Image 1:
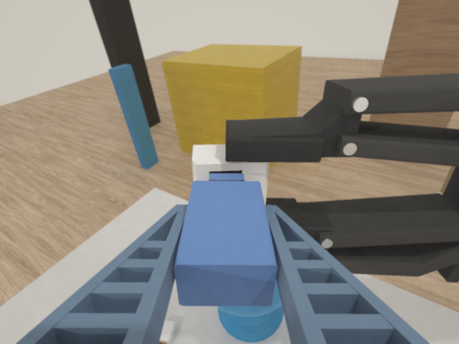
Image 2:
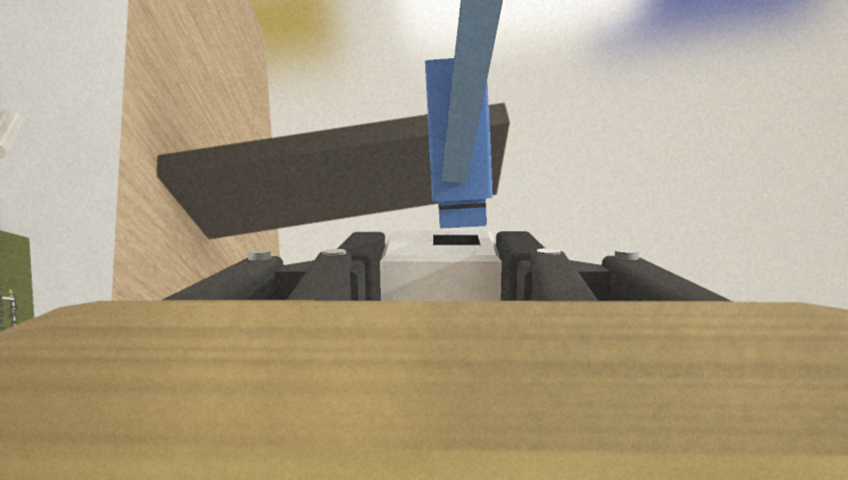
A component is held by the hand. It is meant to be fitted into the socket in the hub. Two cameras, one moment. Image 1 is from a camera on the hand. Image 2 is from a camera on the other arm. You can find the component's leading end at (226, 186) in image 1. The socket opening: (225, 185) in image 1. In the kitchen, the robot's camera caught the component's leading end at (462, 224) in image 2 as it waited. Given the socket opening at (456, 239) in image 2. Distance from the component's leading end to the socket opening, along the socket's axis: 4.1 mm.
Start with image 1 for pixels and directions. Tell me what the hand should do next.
Swing the component's back end 5.3 degrees right and 2.3 degrees to the near side, pivoting on its tip. Move the component 1.6 mm to the far side. Then guide it straight in.
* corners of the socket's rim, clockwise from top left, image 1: (209, 171), (242, 170), (241, 198), (209, 199)
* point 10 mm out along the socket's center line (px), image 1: (228, 199)
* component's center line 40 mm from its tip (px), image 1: (225, 282)
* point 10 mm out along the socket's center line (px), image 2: (456, 202)
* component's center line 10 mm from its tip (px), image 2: (460, 186)
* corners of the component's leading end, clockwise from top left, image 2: (440, 223), (482, 220), (485, 226), (440, 228)
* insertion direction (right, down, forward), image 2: [0.01, 0.97, 0.24]
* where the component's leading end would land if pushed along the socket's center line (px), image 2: (462, 239)
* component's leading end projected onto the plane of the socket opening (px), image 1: (225, 181)
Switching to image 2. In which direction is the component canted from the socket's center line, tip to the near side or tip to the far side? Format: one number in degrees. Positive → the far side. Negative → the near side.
-4.9
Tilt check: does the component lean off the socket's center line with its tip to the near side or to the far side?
near side
